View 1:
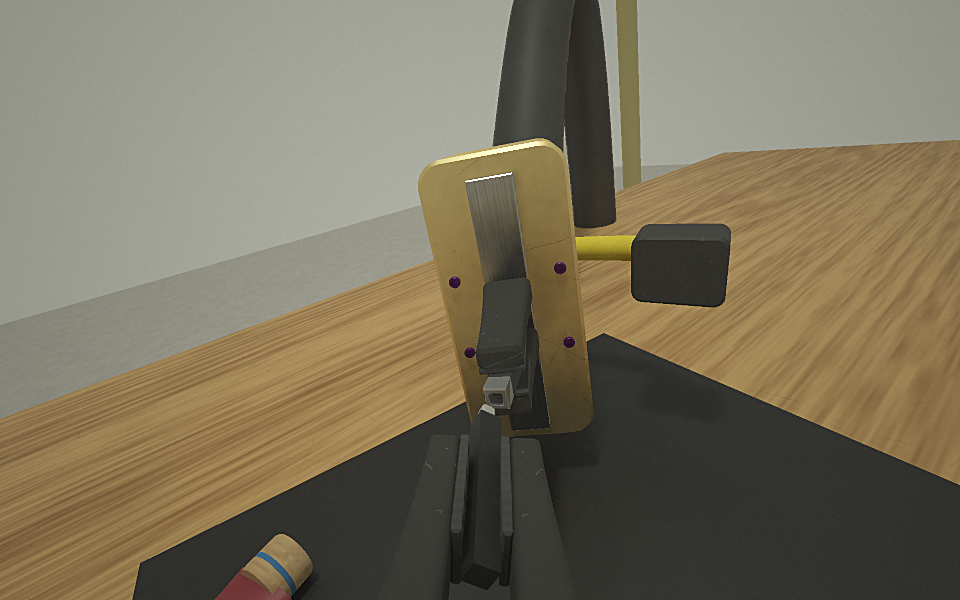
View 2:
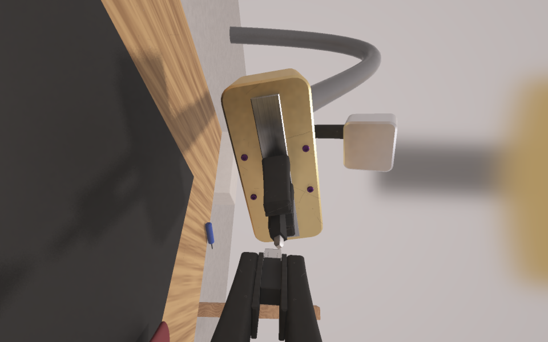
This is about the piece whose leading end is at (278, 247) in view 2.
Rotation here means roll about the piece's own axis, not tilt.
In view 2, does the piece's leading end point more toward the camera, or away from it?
Toward
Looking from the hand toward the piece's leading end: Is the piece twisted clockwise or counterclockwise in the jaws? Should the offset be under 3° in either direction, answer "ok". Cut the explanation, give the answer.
Clockwise
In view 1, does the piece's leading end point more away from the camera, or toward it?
Away
